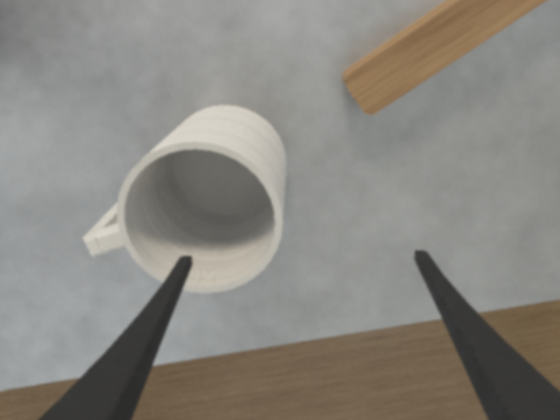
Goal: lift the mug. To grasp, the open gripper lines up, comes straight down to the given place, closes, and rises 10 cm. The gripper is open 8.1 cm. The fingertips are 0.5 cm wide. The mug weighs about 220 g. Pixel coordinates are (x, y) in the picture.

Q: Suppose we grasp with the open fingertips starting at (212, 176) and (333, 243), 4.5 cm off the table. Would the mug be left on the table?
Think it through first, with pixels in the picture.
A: Way in: clear.
The fingers overlap it by 4.3 cm from their tips.
Width at the pads: 0.3 cm
Once gripped, the pads press on it head-on.
Weight: about 220 g
Center of mass: (208, 186), 4.2 cm horizontally from the middle of where it's gripped
The pads can hold that.
Answer: No.
